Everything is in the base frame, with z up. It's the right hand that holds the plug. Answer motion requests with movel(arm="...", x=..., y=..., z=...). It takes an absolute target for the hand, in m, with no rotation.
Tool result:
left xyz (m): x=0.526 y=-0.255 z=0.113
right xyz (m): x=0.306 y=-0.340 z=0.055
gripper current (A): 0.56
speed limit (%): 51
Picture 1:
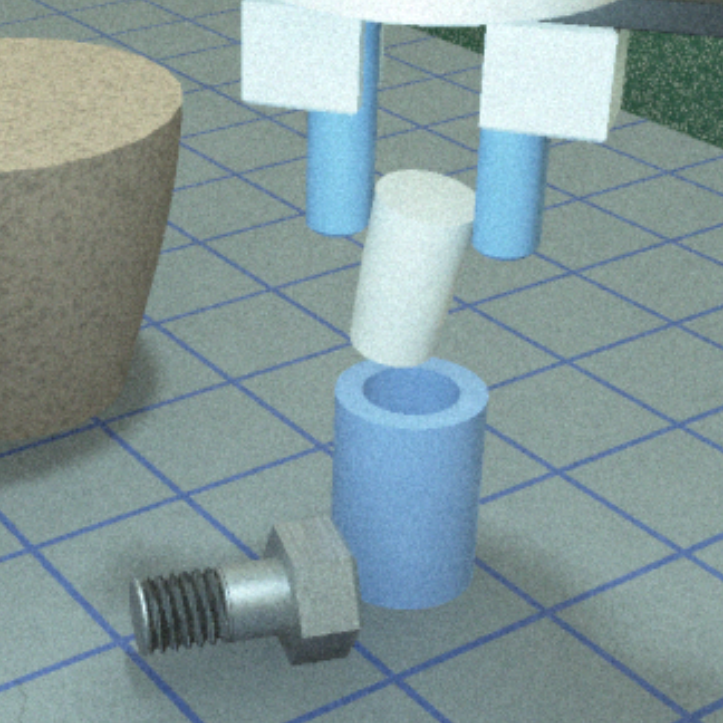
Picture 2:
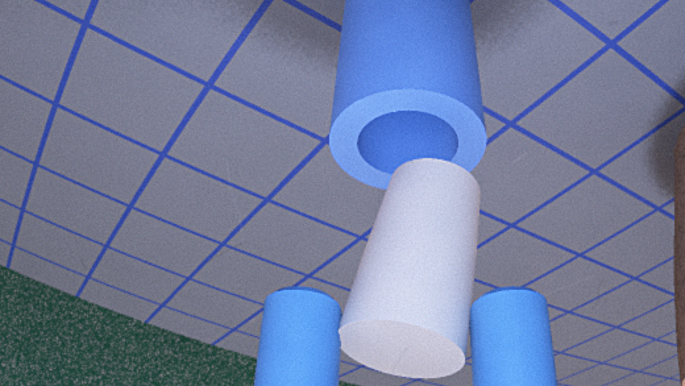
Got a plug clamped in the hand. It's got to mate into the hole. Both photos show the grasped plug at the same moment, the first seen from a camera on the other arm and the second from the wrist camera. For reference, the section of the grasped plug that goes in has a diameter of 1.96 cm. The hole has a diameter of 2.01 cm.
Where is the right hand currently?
x=0.306 y=-0.340 z=0.055
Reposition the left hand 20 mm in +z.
movel(arm="left", x=0.526, y=-0.255, z=0.133)
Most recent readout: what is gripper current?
0.56 A
